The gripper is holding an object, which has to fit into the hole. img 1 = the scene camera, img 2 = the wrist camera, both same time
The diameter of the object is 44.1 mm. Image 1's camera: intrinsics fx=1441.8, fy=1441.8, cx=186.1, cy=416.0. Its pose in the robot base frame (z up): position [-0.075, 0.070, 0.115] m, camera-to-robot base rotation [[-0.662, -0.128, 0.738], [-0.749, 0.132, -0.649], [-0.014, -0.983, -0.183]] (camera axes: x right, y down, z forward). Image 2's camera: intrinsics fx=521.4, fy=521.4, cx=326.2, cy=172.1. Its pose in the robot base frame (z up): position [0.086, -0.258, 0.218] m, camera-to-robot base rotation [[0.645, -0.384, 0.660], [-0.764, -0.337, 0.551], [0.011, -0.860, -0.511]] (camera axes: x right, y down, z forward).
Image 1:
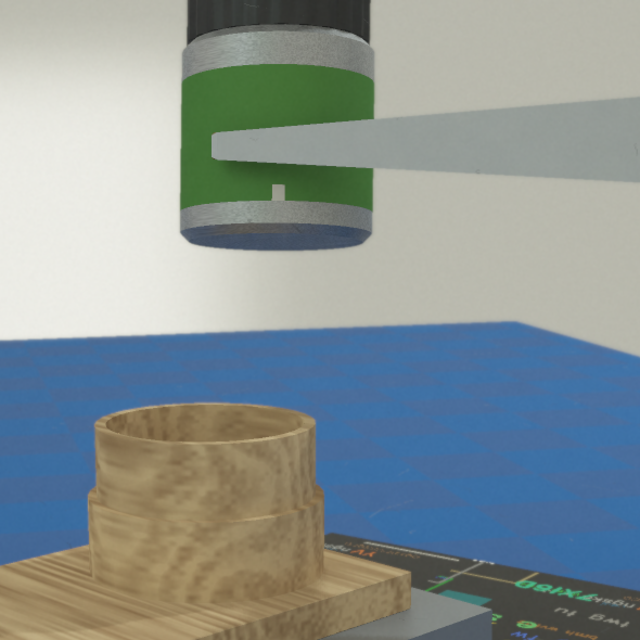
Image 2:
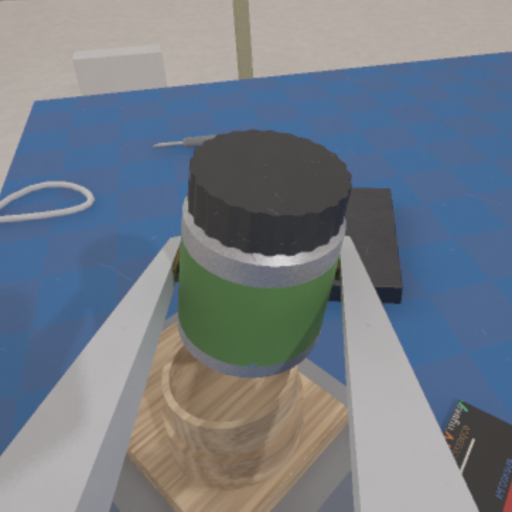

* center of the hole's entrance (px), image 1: (205, 422)
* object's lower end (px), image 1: (275, 242)
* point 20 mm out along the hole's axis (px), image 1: (203, 335)
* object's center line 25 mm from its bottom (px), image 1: (276, 133)
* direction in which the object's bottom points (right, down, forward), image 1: [-0.01, 1.00, 0.02]
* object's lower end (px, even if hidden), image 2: (250, 321)
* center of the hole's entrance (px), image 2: (230, 366)
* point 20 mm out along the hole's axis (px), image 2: (226, 329)
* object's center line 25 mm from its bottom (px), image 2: (259, 261)
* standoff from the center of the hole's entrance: 0.0399 m
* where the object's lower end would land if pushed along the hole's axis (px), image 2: (257, 402)
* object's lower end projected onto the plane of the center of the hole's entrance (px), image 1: (275, 413)
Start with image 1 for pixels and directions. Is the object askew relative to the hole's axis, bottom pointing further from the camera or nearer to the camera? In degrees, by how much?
10 deg nearer
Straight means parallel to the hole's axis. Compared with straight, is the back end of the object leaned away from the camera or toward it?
Away from the camera
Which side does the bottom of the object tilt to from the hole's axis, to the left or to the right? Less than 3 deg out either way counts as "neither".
neither
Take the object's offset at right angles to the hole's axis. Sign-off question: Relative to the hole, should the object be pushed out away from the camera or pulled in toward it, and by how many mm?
In toward the camera, 10.0 mm
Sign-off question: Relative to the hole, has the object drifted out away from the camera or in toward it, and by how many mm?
Out away from the camera, 10.0 mm
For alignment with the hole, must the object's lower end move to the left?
yes
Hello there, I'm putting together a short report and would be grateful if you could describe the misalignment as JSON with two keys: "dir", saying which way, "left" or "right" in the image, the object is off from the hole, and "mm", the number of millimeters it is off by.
{"dir": "right", "mm": 16.4}
